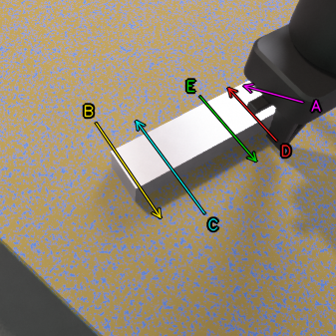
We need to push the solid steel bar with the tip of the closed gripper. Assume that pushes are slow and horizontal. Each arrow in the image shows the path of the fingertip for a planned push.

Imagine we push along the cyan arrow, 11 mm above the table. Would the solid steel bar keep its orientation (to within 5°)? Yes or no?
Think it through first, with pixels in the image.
The push goes from (204, 213) to (136, 121).
In the image, it goes mostly up.
The center of mass is at (204, 133).
The push's line passes left of the center of mass.
Pushing up, left of the center of mass, turns it clockwise.
Answer: No
